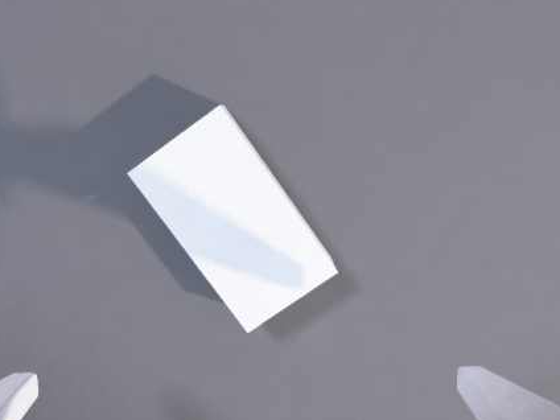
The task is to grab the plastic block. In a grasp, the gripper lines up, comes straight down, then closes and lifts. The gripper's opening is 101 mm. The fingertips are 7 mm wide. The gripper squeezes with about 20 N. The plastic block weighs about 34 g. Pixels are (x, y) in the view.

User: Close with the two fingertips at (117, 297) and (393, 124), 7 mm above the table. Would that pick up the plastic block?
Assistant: Yes
